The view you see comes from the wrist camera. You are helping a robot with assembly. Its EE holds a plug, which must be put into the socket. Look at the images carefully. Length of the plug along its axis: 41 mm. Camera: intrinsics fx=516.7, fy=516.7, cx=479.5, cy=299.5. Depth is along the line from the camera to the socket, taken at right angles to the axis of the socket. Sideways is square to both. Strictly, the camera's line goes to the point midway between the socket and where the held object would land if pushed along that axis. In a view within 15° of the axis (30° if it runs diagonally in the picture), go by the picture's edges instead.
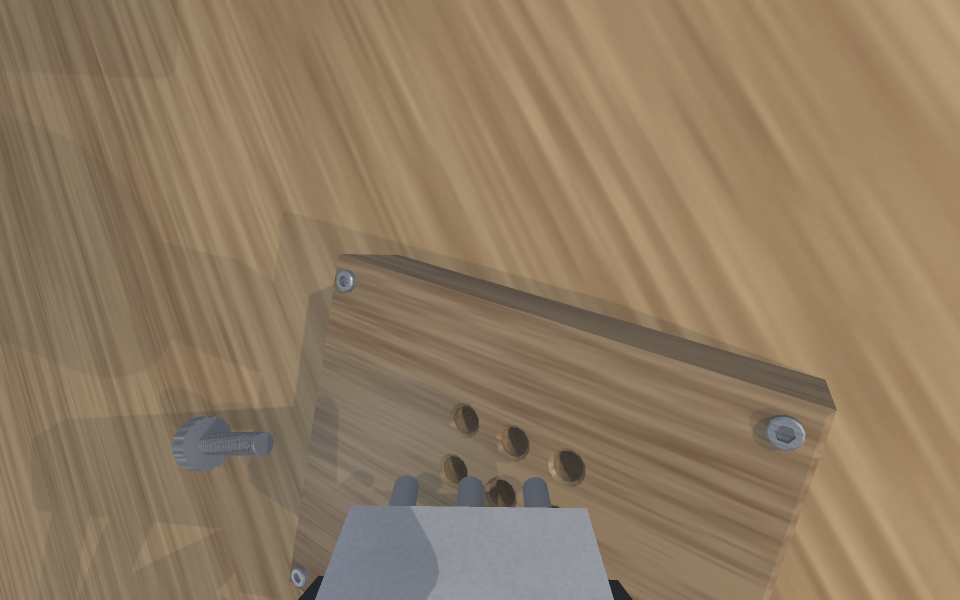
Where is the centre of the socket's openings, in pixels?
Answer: (506, 469)
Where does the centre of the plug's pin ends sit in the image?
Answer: (470, 514)
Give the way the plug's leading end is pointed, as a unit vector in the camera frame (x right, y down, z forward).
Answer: [0.01, -0.26, 0.96]
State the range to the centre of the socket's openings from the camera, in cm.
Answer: 11.2 cm
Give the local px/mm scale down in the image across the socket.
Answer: 5.1
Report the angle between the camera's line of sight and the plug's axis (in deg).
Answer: 38
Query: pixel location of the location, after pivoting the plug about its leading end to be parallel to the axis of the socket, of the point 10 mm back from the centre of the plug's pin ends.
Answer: (440, 538)
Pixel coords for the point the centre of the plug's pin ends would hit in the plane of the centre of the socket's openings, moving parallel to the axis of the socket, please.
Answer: (498, 491)
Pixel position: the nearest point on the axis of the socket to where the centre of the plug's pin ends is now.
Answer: (478, 490)
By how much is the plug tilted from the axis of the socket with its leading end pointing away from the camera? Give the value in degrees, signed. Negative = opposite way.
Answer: 15
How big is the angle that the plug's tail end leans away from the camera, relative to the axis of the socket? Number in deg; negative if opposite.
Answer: -15
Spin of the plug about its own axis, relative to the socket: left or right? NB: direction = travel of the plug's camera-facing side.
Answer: left
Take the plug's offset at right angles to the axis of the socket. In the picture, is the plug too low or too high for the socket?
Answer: It's too low in the picture.
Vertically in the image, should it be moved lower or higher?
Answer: Higher
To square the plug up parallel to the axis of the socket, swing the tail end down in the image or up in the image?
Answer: up
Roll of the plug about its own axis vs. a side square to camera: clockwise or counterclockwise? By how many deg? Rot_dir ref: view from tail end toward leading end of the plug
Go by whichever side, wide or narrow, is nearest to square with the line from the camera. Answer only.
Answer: 1° counterclockwise
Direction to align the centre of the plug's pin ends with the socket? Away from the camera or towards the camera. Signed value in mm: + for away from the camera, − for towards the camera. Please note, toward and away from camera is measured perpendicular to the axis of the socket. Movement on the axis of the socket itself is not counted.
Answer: -4.8
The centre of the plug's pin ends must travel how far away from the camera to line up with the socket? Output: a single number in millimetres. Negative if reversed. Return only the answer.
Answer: -4.8
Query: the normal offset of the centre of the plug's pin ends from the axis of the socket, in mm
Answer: 5.4
